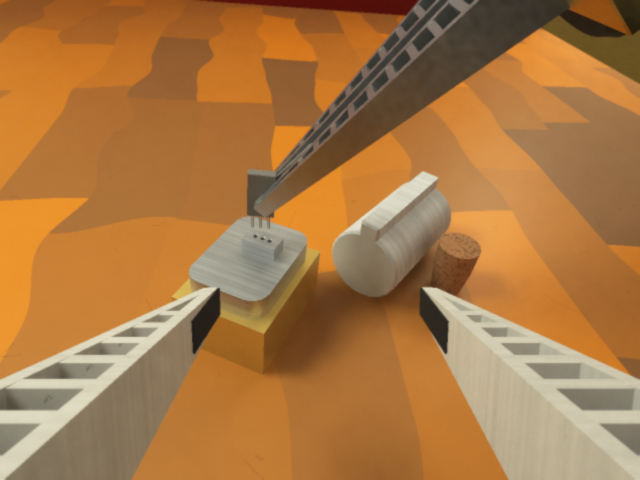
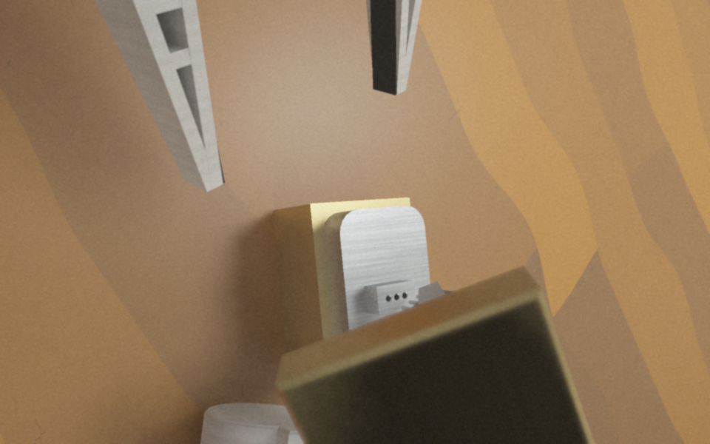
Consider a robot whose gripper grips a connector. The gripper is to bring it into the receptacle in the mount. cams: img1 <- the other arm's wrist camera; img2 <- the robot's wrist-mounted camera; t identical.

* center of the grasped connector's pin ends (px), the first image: [260, 227]
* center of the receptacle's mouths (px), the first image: [262, 238]
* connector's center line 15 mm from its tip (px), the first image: [261, 198]
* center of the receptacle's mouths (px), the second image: [396, 297]
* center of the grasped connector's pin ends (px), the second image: [410, 302]
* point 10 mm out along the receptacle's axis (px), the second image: [416, 298]
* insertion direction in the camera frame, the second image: [-0.58, 0.06, 0.81]
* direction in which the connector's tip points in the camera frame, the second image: [-0.58, 0.02, 0.81]
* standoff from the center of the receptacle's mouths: 4.0 mm
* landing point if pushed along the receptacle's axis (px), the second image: [402, 301]
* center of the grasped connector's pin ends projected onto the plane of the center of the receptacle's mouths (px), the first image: [260, 234]
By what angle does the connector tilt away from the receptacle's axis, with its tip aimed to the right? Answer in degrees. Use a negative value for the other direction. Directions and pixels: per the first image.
-1.2
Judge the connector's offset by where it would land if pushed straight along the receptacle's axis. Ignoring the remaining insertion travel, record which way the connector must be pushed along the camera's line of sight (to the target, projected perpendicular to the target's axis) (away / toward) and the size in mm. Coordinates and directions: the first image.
Toward, 2.6 mm
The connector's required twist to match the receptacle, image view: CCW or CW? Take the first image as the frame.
CW
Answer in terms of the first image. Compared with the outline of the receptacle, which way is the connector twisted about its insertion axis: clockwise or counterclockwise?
It's twisted counterclockwise.
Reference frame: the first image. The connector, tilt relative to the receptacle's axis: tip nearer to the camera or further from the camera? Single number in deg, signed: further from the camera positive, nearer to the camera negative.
-2.2
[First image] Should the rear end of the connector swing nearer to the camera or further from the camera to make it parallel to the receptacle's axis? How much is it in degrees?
nearer, 2.2°
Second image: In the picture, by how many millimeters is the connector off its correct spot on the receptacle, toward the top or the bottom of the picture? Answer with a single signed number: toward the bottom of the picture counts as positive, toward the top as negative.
+1.4 mm
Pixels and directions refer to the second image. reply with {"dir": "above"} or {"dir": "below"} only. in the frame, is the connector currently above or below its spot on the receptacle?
{"dir": "below"}
